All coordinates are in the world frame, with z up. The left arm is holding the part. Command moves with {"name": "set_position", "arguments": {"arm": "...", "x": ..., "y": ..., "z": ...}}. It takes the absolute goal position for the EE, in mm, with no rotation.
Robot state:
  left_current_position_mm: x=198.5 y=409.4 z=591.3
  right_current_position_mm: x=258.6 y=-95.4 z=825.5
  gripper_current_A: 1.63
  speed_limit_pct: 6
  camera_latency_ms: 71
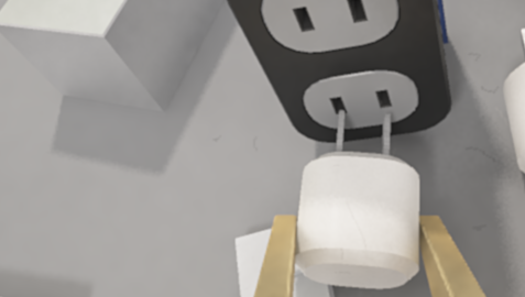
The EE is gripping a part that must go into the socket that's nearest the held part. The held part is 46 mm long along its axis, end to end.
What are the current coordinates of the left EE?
x=198.5 y=409.4 z=591.3

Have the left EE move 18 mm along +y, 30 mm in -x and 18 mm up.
{"name": "set_position", "arguments": {"arm": "left", "x": 168.5, "y": 427.4, "z": 609.3}}
